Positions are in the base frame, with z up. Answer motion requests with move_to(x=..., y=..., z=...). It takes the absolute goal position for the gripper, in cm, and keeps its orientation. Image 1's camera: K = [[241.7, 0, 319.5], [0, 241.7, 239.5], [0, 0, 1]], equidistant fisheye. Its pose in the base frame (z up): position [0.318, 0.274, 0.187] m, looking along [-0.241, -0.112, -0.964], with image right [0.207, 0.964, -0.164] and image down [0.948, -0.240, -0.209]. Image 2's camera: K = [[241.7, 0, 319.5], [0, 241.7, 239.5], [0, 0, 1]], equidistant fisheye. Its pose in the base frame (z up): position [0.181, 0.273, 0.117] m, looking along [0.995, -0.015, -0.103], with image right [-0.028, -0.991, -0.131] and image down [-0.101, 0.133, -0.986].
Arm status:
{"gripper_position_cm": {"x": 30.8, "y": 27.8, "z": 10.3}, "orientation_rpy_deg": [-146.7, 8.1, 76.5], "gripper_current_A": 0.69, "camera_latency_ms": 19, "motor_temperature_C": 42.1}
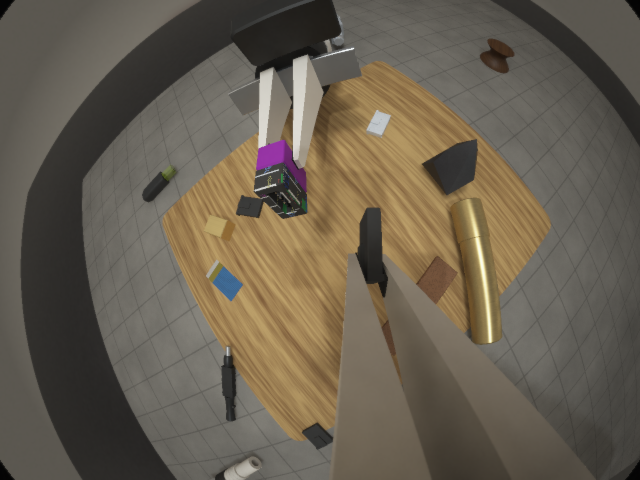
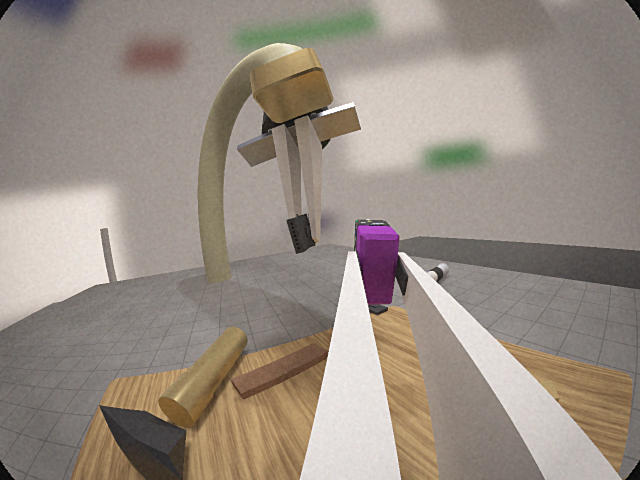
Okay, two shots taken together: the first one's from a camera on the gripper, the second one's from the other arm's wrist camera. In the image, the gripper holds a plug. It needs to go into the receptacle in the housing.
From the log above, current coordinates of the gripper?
{"x": 30.8, "y": 27.8, "z": 10.3}
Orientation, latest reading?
[-146.7, 8.1, 76.5]
